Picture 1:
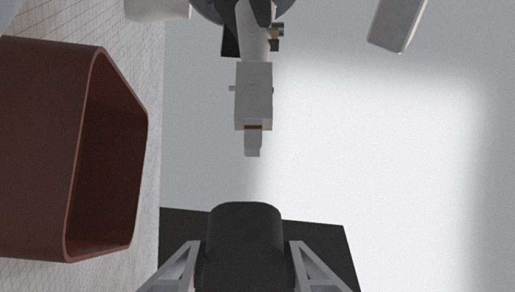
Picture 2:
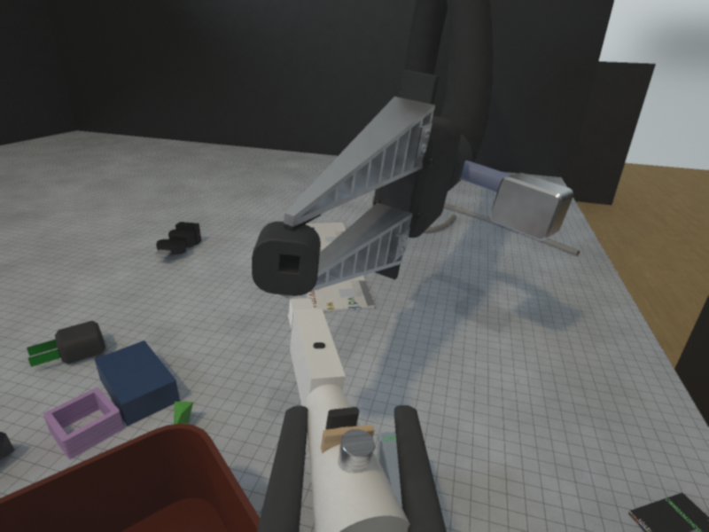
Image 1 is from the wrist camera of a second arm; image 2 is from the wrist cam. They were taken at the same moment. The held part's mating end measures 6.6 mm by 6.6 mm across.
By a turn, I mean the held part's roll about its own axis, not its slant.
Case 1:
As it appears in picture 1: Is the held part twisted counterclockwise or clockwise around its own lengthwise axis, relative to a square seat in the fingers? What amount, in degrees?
counterclockwise, 8°

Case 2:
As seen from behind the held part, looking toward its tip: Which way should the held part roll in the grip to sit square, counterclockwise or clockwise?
counterclockwise
